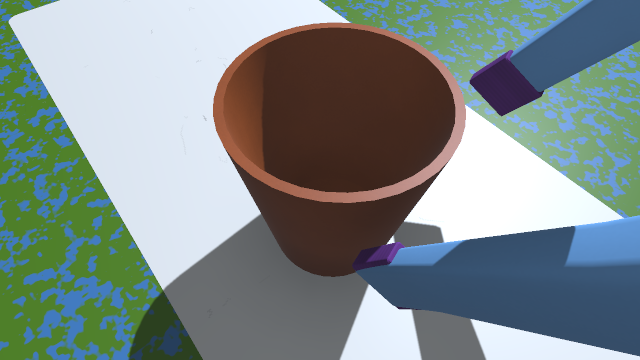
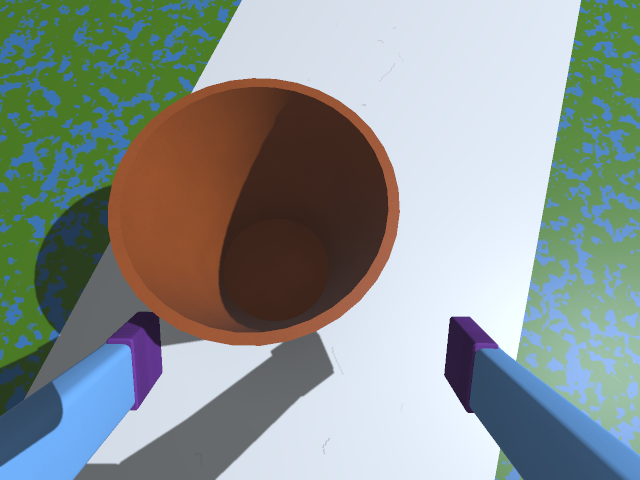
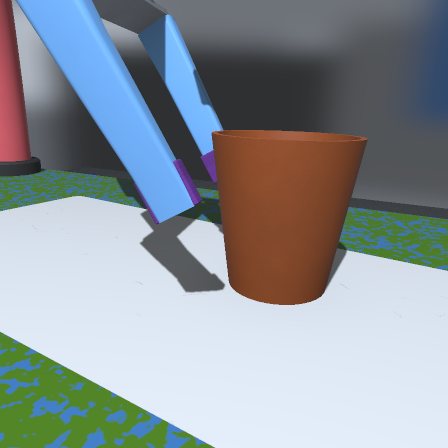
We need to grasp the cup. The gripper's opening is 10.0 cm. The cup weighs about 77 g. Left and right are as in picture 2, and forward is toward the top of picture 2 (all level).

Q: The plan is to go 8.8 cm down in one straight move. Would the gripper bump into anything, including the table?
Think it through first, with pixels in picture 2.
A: Path of the gripper's tip: (305, 345) to (305, 354)
Height above the table: 6.0 cm to -2.8 cm
After 5.5 cm, a finger hits the table at (187, 371).
Answer: Yes
